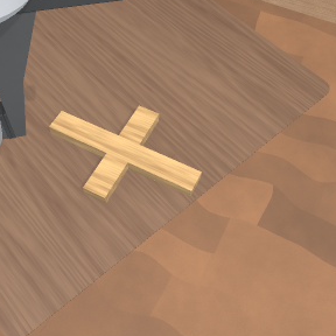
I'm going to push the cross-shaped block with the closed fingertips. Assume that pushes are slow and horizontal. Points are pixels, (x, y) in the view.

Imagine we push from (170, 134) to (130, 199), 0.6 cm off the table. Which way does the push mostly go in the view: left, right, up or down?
down

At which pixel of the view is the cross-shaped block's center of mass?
(123, 152)

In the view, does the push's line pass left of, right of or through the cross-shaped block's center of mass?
Right of it

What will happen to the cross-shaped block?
It slides, and turns clockwise by about 40° (seen from above).
